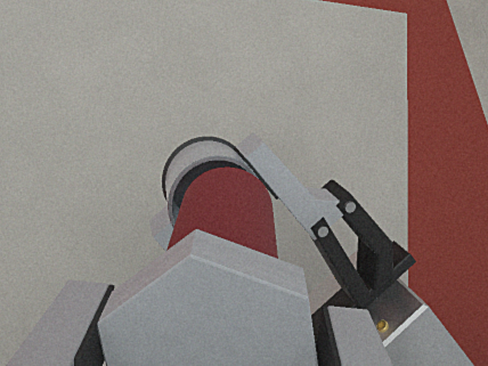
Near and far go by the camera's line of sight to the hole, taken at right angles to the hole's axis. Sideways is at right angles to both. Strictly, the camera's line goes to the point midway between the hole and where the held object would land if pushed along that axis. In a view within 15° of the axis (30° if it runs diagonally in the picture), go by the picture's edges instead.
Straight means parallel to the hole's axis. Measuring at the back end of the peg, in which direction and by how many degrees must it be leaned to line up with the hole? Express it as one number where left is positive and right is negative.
-13°

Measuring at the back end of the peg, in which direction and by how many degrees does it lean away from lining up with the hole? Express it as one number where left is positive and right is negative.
+13°

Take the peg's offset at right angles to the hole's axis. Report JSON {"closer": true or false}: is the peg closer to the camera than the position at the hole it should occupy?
{"closer": false}

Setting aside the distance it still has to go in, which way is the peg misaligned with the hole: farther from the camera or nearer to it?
Farther

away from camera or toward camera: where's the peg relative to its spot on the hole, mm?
away from camera, 1.7 mm

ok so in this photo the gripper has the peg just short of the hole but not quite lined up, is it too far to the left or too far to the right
too far to the right

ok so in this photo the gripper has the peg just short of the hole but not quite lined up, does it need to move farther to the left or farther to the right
farther to the left

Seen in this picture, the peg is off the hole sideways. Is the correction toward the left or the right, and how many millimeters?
Toward the left, 2.7 mm

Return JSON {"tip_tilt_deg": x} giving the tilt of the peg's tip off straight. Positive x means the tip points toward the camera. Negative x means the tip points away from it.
{"tip_tilt_deg": 3}

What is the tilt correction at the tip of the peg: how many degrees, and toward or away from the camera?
3° away from the camera

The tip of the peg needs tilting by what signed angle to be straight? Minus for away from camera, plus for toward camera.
-3°
